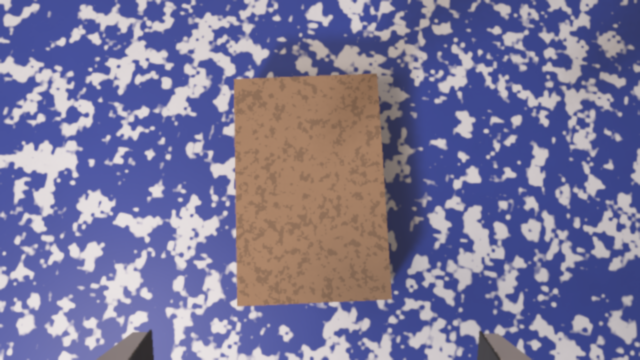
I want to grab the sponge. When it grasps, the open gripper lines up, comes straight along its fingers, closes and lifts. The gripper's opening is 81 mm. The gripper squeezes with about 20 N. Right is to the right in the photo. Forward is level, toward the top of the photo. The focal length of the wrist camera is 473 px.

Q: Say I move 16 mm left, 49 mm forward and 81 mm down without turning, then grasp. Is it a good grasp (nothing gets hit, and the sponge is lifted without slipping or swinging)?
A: No.
